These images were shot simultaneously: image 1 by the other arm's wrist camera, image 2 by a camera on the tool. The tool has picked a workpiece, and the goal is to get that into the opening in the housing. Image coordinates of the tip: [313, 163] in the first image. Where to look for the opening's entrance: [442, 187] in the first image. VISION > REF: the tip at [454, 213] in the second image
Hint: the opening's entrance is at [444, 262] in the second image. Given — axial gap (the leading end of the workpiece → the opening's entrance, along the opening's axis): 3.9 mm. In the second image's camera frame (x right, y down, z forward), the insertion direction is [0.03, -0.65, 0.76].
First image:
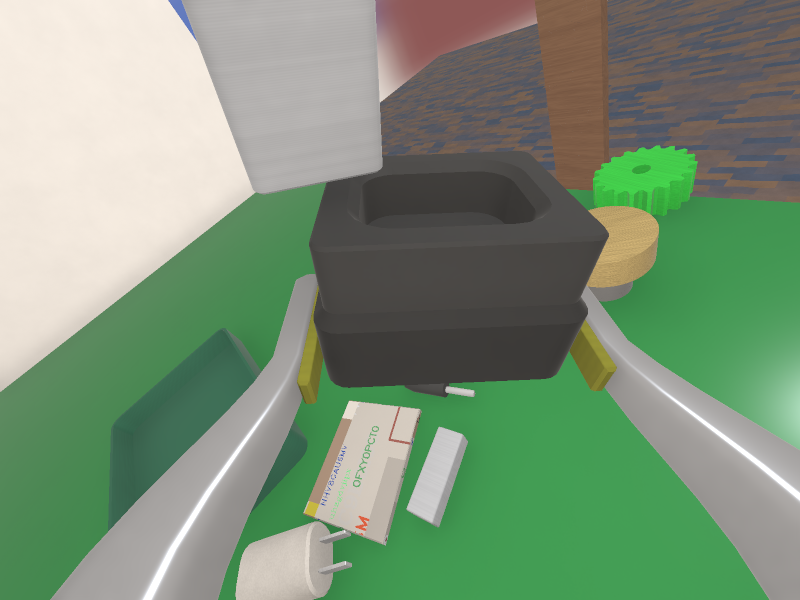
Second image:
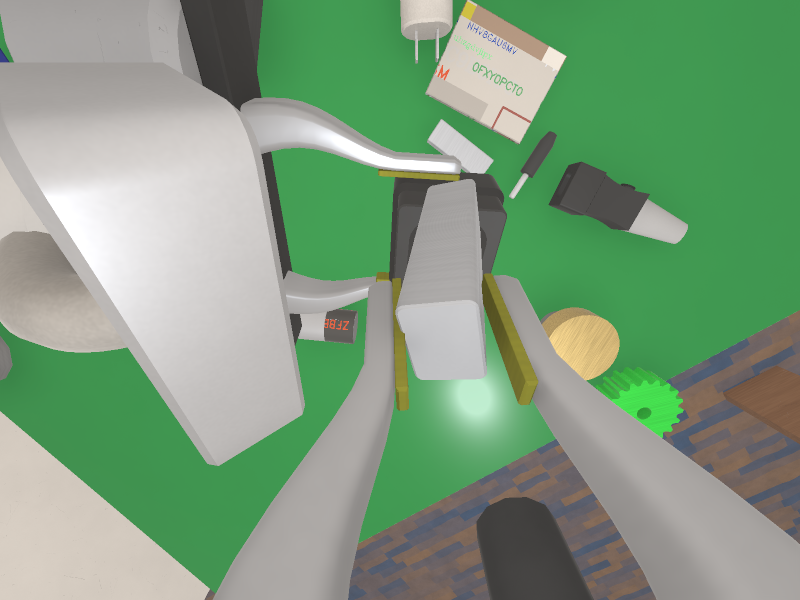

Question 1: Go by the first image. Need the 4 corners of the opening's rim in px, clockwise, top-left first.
[361, 166], [506, 161], [552, 216], [355, 224]
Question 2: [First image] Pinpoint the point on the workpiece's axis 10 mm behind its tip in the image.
[293, 66]
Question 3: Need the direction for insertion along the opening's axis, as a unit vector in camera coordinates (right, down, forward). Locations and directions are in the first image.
[0.03, 0.74, 0.67]
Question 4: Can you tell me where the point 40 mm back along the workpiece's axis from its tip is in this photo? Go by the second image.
[444, 327]
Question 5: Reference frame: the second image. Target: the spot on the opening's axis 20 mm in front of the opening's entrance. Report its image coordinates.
[451, 309]
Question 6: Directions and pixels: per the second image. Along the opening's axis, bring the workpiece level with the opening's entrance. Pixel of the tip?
[453, 206]
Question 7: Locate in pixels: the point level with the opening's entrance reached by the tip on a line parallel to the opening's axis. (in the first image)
[319, 193]
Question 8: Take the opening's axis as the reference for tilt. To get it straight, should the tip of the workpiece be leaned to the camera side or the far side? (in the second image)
Lean it 2.4° to the camera side.
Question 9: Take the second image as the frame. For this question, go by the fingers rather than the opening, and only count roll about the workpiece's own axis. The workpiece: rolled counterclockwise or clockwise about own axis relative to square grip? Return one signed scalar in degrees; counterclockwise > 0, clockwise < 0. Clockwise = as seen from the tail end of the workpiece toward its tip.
11.8
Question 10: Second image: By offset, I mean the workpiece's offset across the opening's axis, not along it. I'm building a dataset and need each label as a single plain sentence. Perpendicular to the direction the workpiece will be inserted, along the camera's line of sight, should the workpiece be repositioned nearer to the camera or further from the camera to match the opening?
It should be repositioned further from the camera.
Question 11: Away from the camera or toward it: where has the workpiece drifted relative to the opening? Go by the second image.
Toward it
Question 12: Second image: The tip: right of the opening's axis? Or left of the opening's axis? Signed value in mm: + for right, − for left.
4.9
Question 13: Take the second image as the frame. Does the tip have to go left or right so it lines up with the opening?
Left
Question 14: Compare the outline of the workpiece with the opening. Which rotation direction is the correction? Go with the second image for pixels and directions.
Clockwise
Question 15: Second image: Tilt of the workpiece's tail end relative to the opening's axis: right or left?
Left
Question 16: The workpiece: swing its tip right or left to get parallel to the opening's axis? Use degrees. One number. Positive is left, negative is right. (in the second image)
7.7
